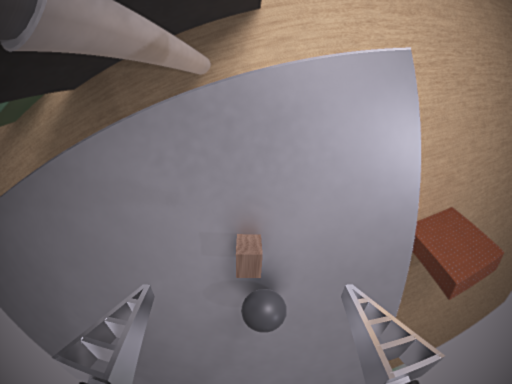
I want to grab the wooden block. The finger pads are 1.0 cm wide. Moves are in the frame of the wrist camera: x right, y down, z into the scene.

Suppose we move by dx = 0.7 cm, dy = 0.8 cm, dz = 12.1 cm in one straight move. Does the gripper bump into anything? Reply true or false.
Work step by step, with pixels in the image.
Path of the gripper's tip: (247, 296) to (258, 254)
Height above the table: 9.6 cm to -1.0 cm
After 11.1 cm, a finger hits the table at (315, 250).
Answer: true

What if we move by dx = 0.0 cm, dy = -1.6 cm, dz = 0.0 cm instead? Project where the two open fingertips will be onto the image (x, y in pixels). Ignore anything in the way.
(149, 264) and (345, 264)

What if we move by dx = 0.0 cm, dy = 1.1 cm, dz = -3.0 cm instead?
(131, 333) and (360, 333)

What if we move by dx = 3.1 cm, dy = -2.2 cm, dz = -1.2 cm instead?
(196, 265) and (402, 255)

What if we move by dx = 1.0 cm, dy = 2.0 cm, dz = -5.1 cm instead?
(135, 377) and (392, 367)

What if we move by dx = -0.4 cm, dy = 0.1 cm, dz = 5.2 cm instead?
(174, 266) and (315, 266)

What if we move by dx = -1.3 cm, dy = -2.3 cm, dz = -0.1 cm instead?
(127, 252) and (324, 256)

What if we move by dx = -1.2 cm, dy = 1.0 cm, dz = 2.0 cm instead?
(150, 290) and (314, 293)

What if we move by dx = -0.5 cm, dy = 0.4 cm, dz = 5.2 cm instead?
(173, 269) and (313, 270)
